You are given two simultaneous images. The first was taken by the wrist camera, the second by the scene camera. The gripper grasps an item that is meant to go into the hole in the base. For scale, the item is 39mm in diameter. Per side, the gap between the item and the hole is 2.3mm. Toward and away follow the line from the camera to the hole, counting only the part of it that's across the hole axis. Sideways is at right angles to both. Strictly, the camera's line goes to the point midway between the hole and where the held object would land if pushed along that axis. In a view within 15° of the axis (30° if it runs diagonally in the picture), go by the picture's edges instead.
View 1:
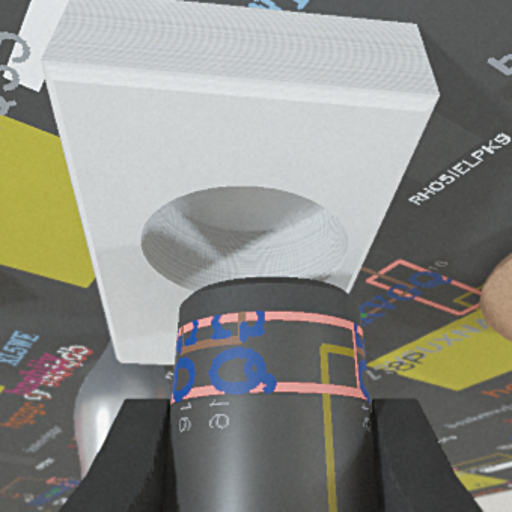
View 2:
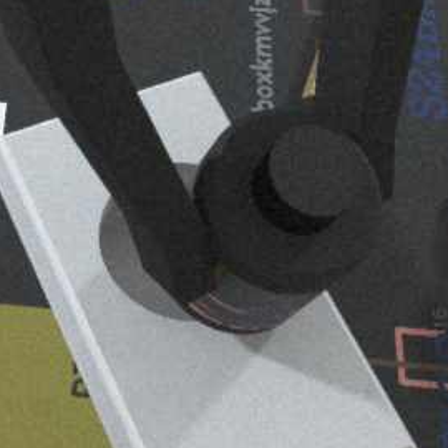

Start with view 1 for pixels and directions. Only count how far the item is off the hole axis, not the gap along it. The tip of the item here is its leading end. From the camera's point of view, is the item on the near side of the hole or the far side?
The far side.
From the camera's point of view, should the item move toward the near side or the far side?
Toward the near side.
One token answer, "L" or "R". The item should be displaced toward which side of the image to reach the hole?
L
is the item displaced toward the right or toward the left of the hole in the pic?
toward the right
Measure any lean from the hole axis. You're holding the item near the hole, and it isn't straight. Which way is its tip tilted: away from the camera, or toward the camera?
toward
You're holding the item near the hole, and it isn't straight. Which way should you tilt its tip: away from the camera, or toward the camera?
away
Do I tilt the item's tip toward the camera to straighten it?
No.
